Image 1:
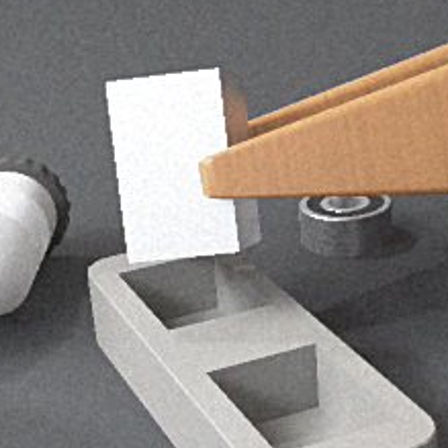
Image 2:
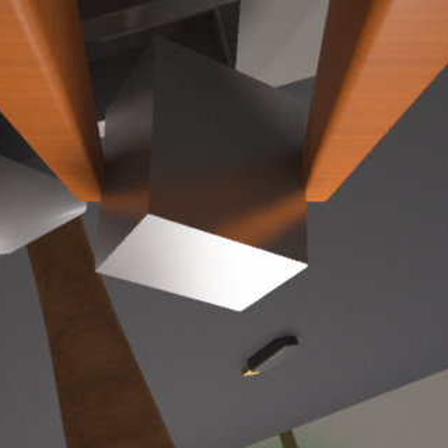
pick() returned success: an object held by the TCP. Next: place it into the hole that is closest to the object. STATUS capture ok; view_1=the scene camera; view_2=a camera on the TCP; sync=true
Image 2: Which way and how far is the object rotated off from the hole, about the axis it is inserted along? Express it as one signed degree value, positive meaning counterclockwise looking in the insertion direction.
-31°

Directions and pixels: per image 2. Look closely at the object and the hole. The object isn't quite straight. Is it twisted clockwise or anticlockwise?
clockwise

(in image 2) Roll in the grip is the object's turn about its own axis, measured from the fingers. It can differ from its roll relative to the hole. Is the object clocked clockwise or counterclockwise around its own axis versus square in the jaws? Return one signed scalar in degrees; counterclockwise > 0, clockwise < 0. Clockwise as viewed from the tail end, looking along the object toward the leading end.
-30

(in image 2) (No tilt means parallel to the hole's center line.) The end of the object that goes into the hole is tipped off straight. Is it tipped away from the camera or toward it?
away

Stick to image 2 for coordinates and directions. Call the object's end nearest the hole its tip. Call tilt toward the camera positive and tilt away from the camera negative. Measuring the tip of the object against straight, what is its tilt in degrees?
-9°

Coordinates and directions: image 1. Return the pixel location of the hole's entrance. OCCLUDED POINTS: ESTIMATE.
[192, 288]

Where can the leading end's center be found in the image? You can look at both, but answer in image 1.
[198, 250]

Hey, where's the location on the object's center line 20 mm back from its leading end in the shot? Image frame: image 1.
[187, 159]

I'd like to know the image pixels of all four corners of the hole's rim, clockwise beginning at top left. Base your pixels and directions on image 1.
[117, 273], [213, 251], [272, 304], [168, 330]

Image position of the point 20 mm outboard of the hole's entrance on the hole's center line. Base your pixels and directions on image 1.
[184, 206]

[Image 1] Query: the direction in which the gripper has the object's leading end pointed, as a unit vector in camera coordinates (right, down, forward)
[0.11, 0.98, 0.13]

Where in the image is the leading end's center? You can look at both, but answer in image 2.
[203, 105]

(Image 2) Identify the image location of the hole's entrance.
[158, 67]

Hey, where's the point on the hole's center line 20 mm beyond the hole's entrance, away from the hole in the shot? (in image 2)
[188, 150]

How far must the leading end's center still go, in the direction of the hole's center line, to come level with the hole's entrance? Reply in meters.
0.011 m

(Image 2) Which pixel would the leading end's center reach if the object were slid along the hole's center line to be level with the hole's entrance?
[186, 58]

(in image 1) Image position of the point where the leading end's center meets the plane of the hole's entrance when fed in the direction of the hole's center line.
[202, 297]

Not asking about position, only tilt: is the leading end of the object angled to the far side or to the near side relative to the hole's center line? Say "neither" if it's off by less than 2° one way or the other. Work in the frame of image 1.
Near side

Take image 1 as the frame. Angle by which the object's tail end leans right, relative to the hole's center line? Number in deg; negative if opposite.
-1

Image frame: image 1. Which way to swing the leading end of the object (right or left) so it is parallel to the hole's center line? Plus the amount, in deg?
1° left

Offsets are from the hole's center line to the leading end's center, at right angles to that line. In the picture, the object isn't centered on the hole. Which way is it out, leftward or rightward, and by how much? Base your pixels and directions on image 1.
Rightward, 2 mm

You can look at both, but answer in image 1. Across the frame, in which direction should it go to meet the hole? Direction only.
left
